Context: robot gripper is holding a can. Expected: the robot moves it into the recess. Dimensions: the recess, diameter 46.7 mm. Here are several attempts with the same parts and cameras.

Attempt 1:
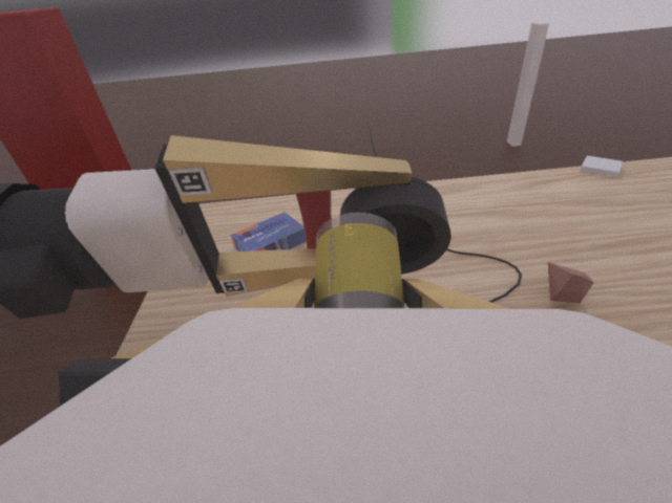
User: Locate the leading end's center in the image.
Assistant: (356, 235)
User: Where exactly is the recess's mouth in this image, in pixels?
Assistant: (394, 244)
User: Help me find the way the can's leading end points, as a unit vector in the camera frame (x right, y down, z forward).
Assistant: [0.00, -0.83, 0.56]

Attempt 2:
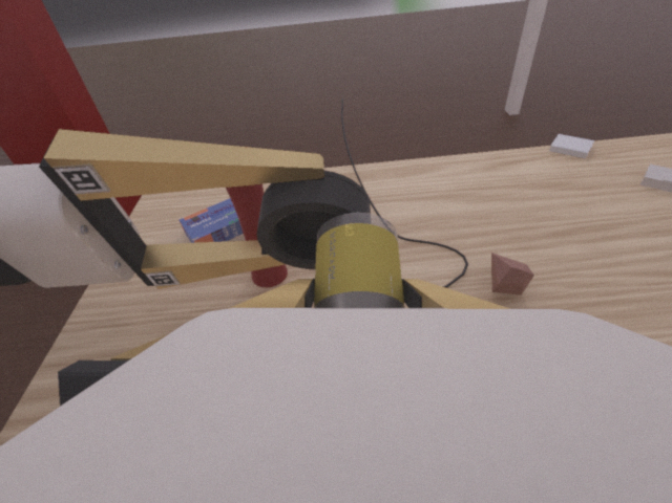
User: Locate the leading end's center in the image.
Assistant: (356, 235)
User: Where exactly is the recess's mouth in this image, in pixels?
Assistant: (314, 240)
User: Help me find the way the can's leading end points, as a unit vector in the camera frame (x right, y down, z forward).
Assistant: [0.01, -0.83, 0.55]

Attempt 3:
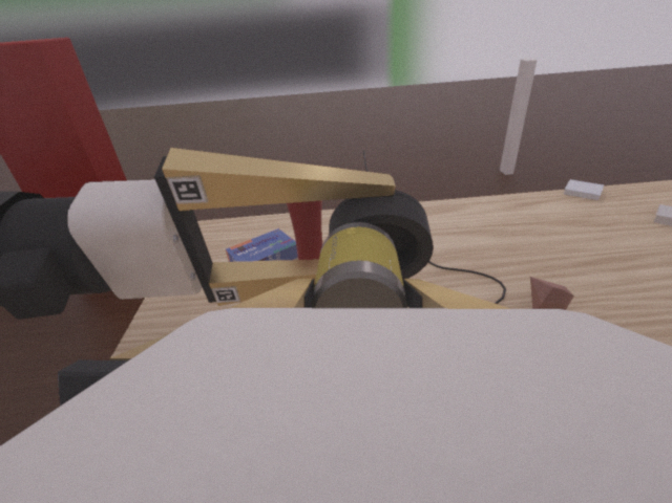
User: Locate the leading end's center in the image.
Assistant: (358, 255)
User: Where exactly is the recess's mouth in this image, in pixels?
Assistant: (380, 253)
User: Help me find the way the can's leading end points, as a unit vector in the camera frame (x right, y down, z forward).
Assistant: [0.05, -0.46, 0.89]

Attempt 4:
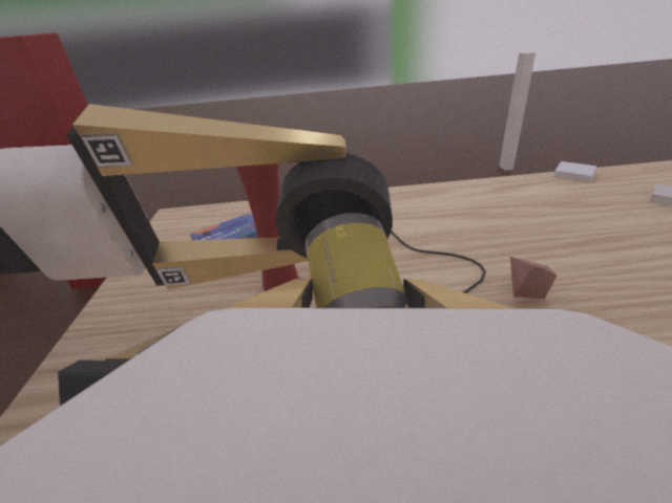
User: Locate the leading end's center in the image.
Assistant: (343, 237)
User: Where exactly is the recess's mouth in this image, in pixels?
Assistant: (334, 225)
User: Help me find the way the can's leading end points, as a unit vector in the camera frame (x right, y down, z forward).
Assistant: [-0.19, -0.80, 0.57]

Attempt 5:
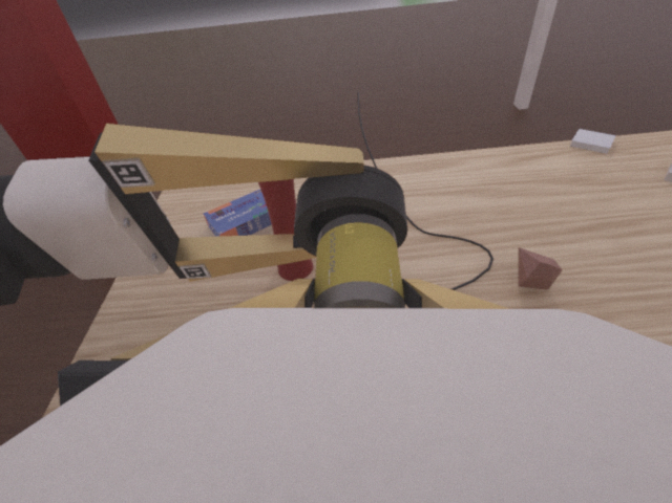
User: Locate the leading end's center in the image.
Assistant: (356, 240)
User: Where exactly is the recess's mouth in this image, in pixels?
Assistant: (350, 234)
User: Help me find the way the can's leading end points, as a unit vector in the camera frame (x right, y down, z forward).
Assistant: [0.01, -0.74, 0.68]

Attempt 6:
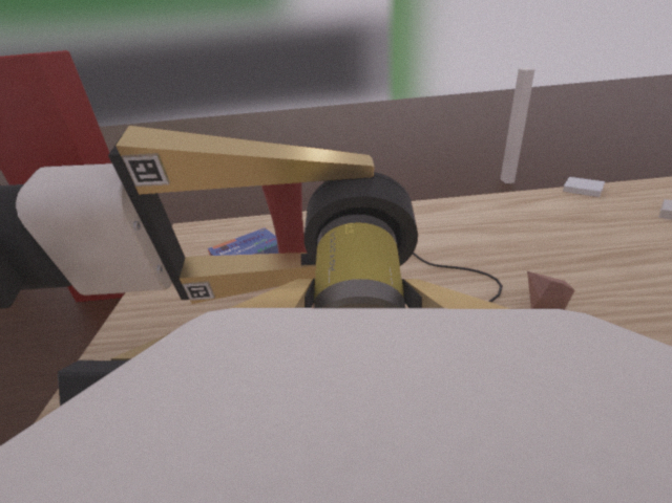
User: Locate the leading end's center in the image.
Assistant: (356, 242)
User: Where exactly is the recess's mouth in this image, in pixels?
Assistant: (360, 242)
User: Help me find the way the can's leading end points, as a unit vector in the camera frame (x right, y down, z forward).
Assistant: [0.01, -0.71, 0.70]

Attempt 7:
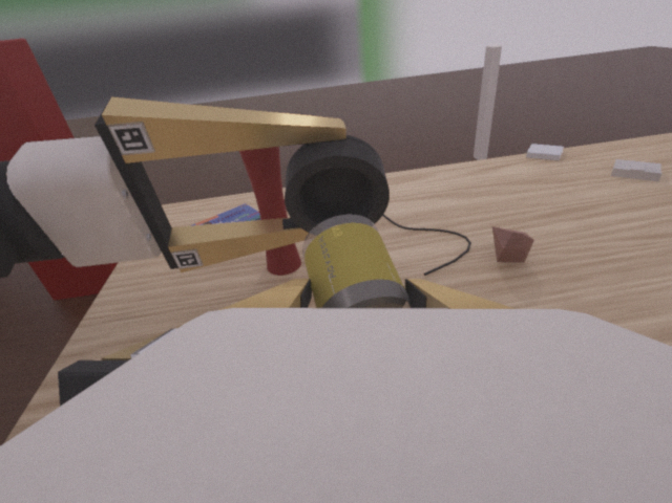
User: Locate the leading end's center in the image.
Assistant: (340, 241)
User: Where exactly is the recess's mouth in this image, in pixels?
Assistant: (337, 201)
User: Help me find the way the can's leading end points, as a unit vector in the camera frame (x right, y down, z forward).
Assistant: [-0.24, -0.72, 0.65]

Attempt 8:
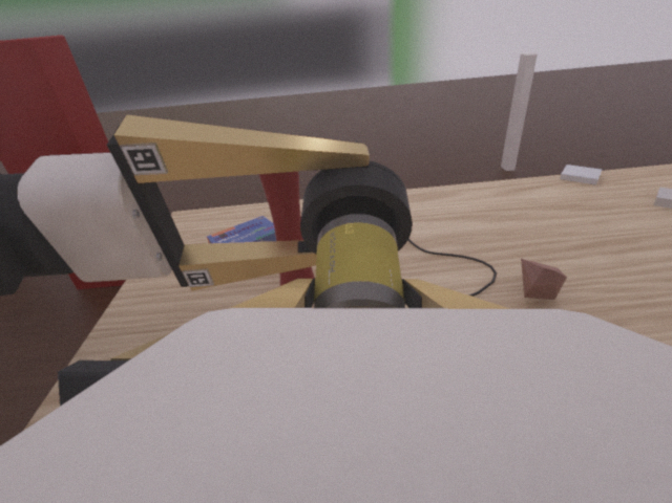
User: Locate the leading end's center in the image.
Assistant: (356, 240)
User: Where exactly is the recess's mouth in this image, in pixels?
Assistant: (356, 230)
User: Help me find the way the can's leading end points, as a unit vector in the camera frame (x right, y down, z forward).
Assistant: [0.01, -0.74, 0.68]
